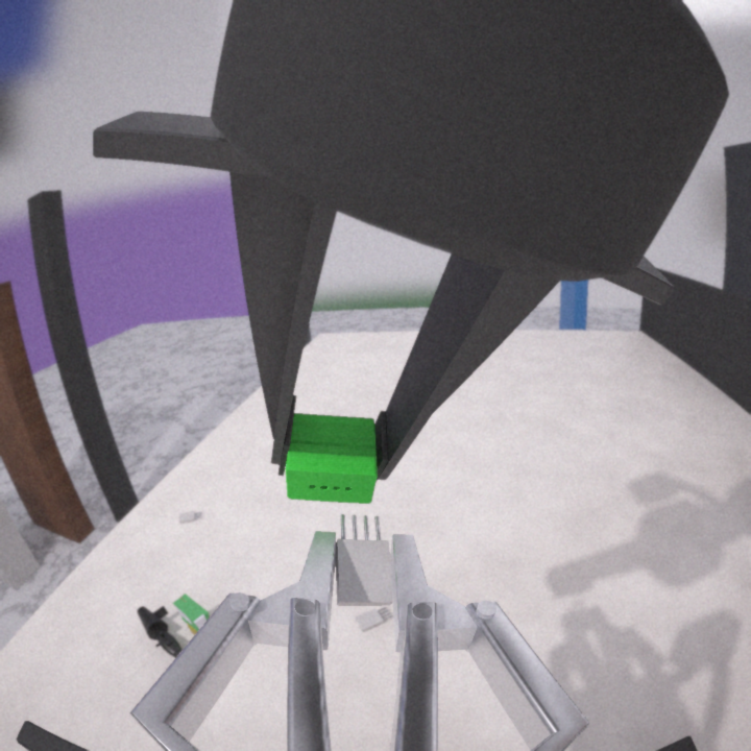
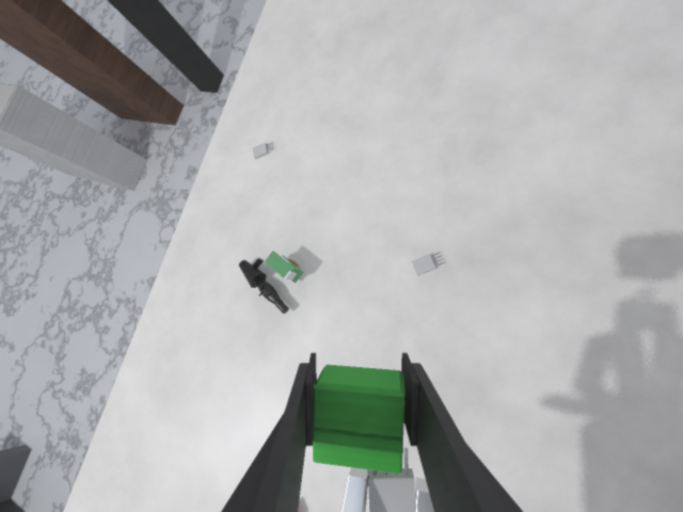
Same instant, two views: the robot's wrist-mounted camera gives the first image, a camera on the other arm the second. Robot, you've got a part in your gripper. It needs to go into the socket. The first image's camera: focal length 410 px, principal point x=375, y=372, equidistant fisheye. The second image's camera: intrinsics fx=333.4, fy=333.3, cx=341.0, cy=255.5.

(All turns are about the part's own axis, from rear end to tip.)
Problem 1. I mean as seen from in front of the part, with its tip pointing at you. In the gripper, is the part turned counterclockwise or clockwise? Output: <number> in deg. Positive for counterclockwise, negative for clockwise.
+11
